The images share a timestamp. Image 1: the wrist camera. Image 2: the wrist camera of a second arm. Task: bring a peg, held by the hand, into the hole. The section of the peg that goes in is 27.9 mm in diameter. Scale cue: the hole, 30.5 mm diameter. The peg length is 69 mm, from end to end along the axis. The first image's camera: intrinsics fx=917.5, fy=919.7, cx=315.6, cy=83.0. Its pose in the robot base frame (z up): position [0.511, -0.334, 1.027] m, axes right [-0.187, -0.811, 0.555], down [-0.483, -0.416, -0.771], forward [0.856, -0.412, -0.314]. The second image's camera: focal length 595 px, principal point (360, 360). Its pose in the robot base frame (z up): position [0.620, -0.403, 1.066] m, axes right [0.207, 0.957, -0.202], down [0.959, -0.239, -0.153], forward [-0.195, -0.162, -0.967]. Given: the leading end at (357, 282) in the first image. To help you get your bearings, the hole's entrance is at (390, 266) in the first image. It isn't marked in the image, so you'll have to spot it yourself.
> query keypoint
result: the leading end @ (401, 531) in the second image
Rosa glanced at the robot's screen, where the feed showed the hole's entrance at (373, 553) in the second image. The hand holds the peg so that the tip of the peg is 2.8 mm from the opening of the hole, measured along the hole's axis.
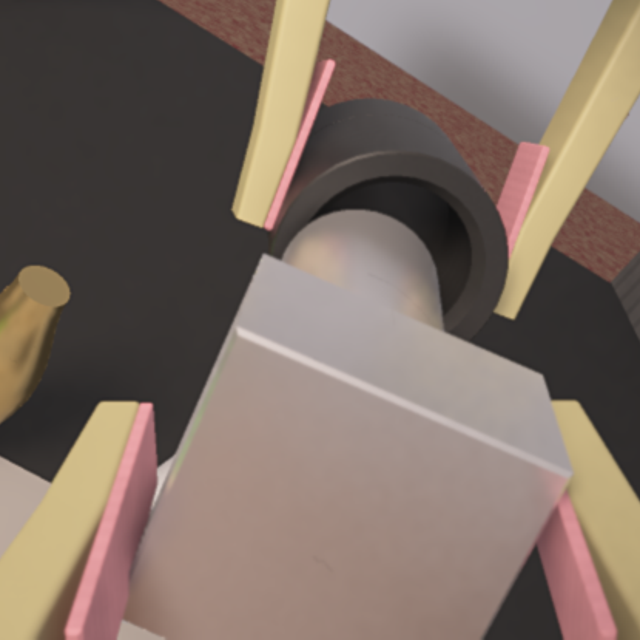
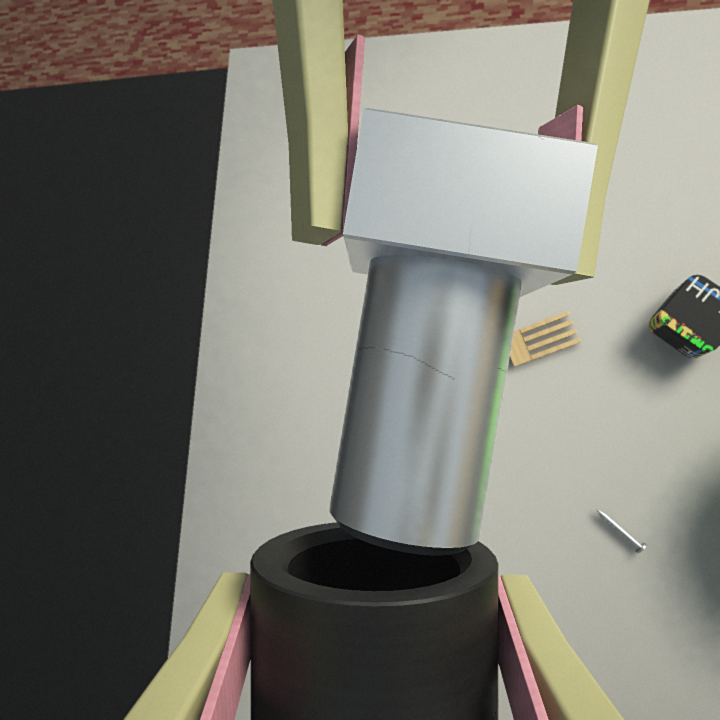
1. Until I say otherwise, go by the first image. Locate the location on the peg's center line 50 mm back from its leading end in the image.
(342, 444)
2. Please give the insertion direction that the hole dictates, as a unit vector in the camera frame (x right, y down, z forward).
[-0.07, -0.24, 0.97]
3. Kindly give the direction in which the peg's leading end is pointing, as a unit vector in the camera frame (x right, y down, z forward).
[0.08, -0.19, 0.98]
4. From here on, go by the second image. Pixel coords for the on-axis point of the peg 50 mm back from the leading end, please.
(446, 264)
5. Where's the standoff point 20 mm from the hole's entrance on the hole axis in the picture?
(373, 441)
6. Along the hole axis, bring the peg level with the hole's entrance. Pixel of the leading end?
(401, 546)
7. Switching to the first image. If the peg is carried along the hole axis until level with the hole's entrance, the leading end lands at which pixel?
(355, 275)
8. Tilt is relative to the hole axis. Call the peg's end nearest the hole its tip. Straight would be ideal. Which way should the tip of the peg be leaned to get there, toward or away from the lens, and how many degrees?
Toward the lens, 6°
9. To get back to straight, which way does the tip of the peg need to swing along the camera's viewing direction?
Toward the camera
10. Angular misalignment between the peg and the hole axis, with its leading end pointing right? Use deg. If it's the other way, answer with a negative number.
8
